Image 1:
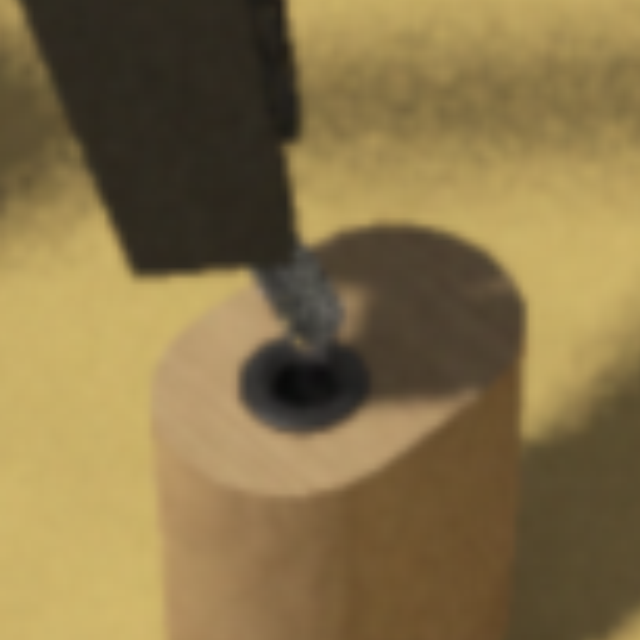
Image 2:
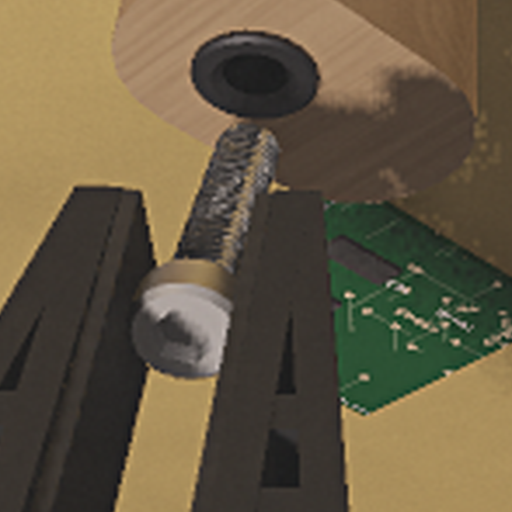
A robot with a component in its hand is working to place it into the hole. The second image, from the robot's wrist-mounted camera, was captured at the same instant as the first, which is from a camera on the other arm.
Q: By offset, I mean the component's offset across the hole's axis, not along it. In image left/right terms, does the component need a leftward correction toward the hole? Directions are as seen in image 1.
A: Yes
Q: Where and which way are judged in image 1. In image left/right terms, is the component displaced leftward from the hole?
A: No
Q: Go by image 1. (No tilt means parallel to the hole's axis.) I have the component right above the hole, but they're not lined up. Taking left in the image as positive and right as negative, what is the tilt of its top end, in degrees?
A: 22°
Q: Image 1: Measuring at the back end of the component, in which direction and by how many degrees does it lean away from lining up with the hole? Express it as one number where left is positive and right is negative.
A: +22°
